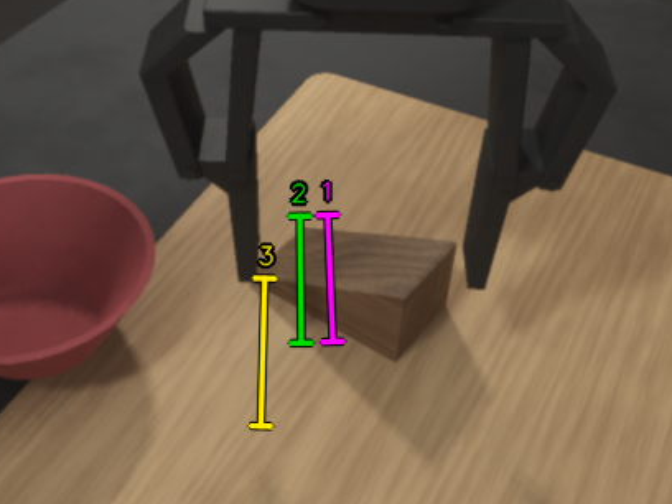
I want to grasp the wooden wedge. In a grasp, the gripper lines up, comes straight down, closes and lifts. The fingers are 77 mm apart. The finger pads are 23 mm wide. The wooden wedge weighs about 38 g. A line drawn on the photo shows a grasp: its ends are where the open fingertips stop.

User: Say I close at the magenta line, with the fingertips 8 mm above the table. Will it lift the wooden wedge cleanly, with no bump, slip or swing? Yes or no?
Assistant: No
